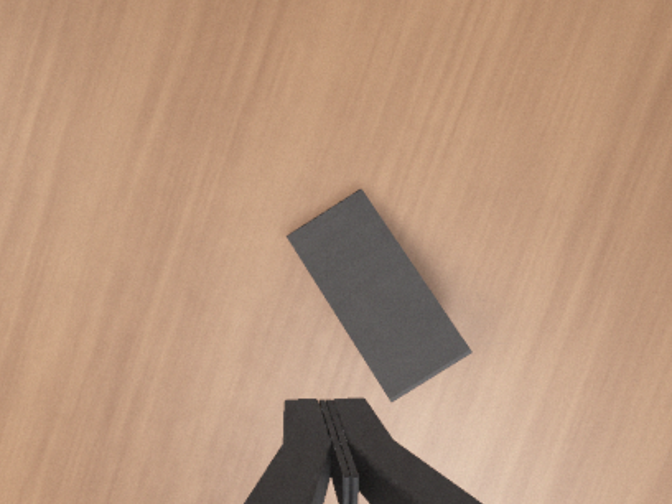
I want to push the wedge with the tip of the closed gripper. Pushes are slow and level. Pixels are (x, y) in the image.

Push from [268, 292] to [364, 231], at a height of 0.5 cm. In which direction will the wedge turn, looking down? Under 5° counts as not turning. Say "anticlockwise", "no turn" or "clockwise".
clockwise
